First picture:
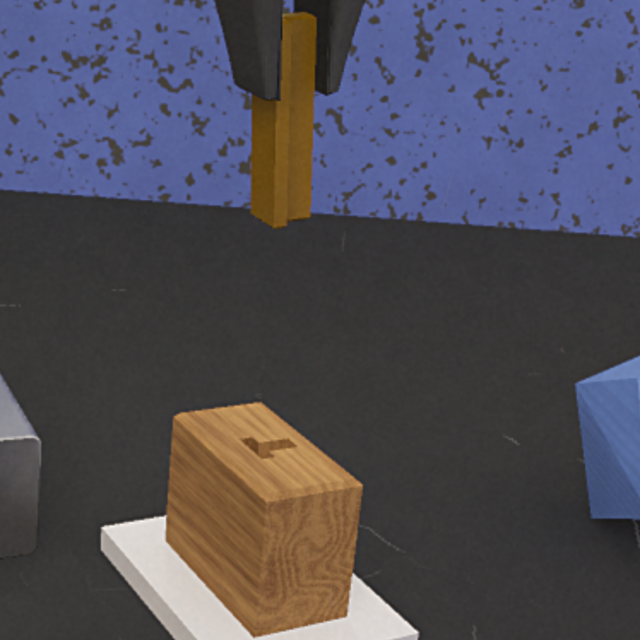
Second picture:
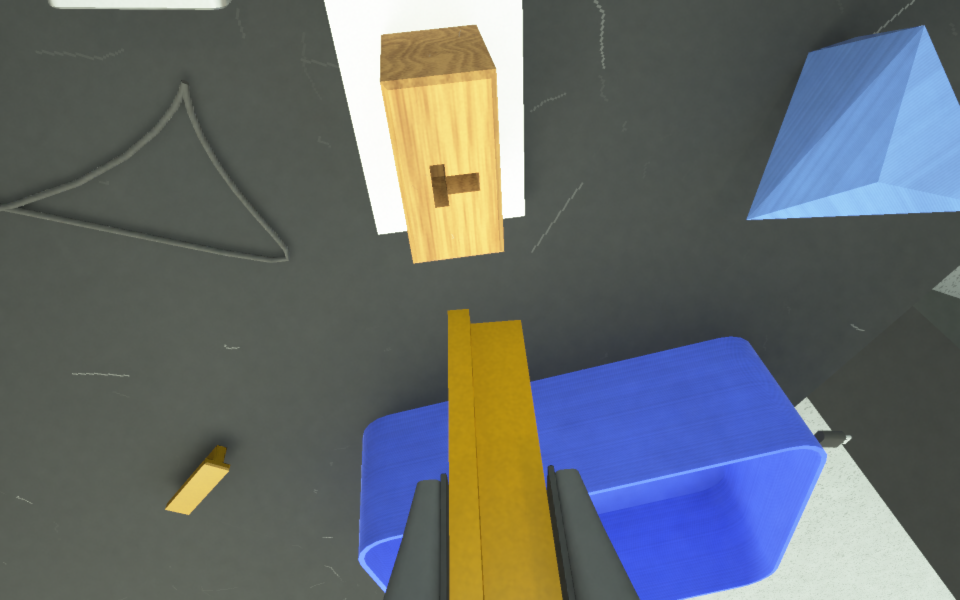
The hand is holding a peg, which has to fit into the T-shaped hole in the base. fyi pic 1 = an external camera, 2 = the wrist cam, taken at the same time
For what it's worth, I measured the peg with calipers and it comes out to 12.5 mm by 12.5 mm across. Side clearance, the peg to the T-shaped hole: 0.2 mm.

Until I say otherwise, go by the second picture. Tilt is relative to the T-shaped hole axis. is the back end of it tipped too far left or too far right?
left
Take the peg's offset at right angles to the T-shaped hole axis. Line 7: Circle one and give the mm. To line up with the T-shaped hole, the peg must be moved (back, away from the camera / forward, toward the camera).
Back, away from the camera, 4.4 mm
